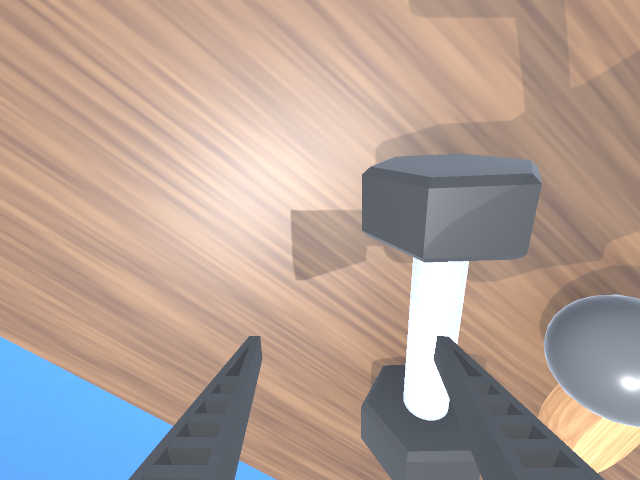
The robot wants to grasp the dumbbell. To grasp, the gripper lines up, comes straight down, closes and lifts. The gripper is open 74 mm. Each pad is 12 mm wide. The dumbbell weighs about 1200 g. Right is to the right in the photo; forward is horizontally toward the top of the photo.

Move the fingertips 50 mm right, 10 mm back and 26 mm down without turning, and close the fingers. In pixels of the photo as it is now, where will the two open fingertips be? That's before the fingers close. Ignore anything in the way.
(369, 329) and (514, 329)

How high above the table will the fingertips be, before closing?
29 mm

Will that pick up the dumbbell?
Yes

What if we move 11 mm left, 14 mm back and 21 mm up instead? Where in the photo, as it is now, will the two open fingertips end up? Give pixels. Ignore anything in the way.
(226, 414) and (420, 414)

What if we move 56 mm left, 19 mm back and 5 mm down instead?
(145, 371) and (303, 371)
